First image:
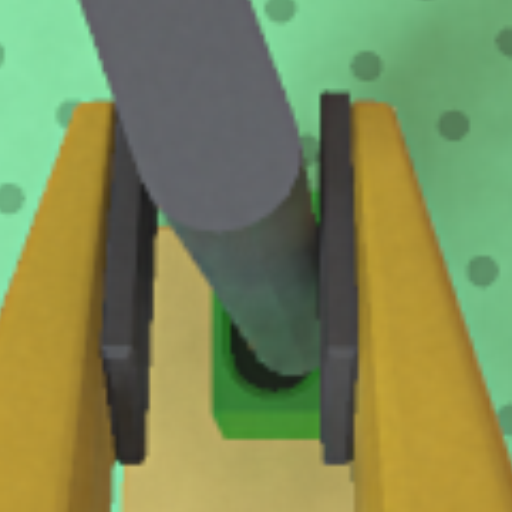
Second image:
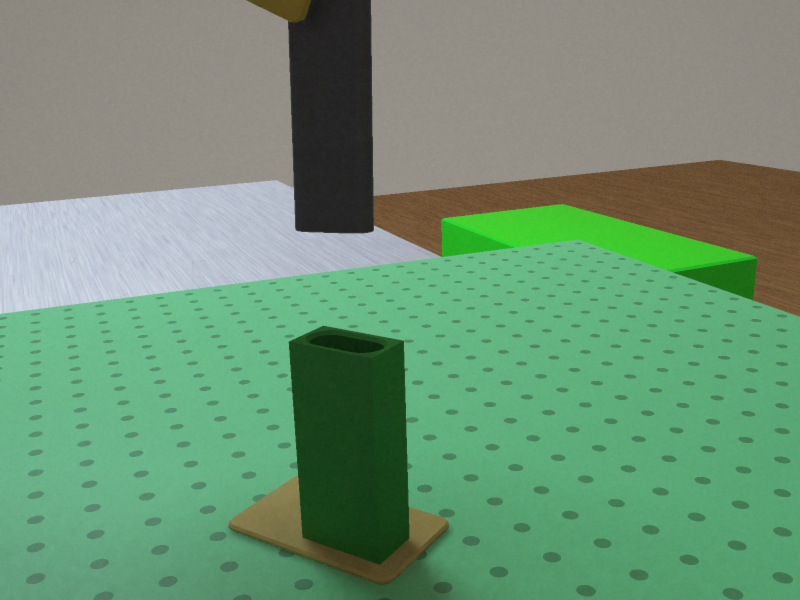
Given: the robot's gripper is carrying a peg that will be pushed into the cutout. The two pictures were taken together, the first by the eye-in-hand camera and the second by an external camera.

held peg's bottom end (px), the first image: x=273, y=280
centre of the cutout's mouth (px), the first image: x=274, y=299
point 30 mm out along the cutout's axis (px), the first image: x=274, y=260
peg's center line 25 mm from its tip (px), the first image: x=258, y=242
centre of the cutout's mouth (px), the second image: x=346, y=341
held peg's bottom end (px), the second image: x=334, y=230
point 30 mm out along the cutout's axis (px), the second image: x=340, y=228
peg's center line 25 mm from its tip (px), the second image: x=332, y=128
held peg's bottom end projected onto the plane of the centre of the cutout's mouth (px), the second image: x=340, y=339
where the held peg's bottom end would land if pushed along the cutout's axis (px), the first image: x=274, y=315
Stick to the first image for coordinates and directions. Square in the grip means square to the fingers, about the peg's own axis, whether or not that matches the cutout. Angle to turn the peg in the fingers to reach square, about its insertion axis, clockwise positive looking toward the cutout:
+20.1°
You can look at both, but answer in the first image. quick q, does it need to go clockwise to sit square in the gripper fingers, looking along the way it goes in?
yes
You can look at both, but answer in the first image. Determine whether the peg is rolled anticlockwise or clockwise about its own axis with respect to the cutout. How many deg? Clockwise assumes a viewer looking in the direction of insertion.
anticlockwise, 20.1°
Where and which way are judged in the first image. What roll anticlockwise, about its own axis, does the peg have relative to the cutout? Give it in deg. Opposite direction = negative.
+20.1
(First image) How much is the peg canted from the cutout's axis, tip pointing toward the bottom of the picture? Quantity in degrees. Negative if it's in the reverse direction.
-0.3
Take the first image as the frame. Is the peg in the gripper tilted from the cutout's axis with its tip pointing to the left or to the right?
right
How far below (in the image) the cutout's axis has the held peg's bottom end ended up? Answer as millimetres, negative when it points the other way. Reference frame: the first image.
+1.9
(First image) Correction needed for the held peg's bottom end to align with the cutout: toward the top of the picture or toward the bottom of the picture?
up
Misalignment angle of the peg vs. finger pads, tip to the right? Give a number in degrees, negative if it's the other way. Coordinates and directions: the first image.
+3.1
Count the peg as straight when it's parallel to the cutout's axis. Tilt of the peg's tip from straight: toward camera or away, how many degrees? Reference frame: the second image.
Toward, 2.6°
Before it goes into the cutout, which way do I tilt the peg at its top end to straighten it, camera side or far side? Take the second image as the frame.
Camera side
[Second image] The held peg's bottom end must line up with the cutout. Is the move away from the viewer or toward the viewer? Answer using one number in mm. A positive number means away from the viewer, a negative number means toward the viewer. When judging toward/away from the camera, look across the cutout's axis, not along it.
-1.2
